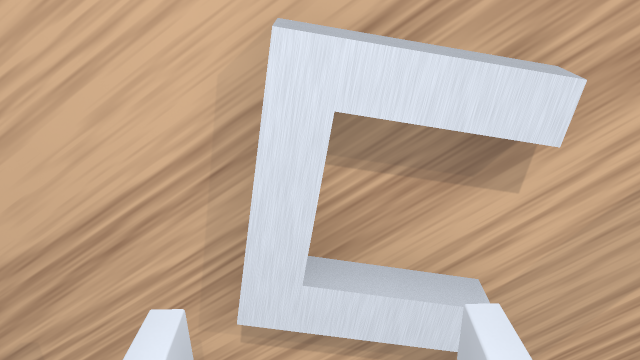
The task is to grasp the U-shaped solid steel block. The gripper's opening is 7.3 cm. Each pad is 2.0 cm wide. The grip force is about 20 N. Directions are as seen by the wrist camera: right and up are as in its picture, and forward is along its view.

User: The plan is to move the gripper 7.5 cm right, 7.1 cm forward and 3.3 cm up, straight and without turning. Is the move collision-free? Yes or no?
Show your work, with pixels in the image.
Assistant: Path of the gripper's tip: (324, 335) to (502, 200)
Height above the table: 10.3 cm to 2.6 cm
Nothing is in the way.
Answer: Yes

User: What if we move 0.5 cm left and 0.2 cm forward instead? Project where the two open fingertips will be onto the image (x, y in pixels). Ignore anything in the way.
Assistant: (174, 335) and (441, 331)

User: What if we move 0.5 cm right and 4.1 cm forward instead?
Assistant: (234, 299) and (440, 296)
